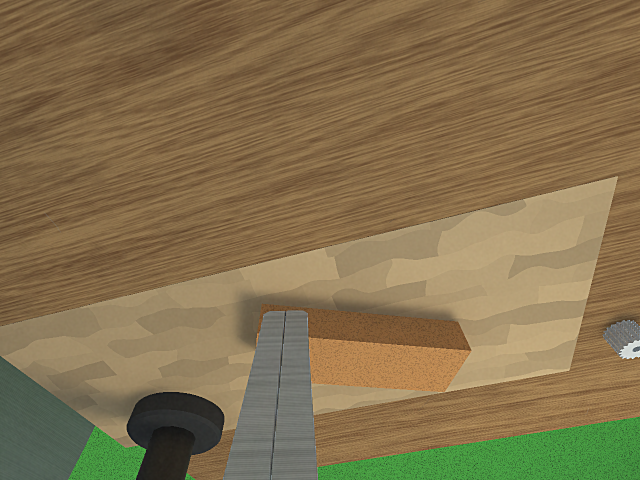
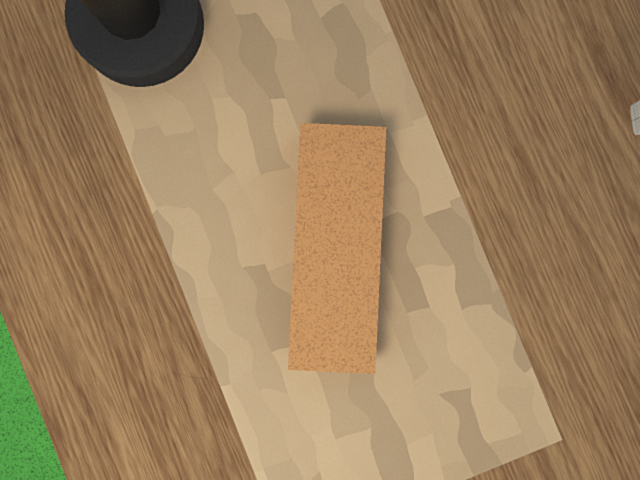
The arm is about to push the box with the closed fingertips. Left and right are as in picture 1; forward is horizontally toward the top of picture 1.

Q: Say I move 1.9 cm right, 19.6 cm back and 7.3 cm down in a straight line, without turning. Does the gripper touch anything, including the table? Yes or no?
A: No
